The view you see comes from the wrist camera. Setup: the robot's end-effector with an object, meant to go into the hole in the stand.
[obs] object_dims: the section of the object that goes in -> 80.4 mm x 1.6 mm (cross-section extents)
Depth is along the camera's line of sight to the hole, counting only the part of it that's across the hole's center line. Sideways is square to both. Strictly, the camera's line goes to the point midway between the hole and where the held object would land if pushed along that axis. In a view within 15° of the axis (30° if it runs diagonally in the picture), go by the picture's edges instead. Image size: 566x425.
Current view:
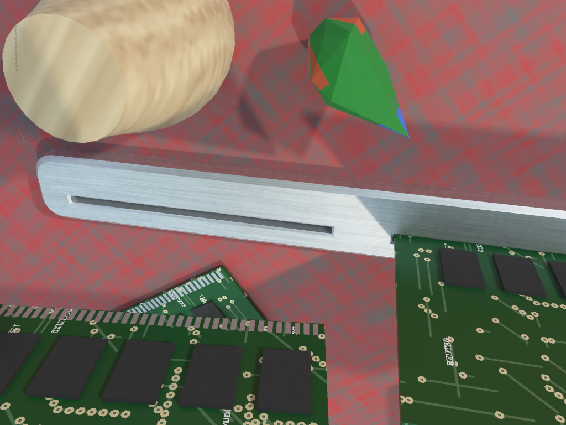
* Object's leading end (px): (146, 315)
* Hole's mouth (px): (196, 215)
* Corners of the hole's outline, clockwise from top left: (72, 196), (328, 227), (327, 234), (74, 203)
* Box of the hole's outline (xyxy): [72, 196, 328, 234]
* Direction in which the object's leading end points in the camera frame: [0.05, -0.46, 0.89]
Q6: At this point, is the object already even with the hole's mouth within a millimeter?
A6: No
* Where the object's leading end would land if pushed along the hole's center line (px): (203, 218)
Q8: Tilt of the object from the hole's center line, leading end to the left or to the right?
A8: Left
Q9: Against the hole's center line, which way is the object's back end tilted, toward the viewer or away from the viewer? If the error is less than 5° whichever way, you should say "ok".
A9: Toward
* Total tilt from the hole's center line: 8°
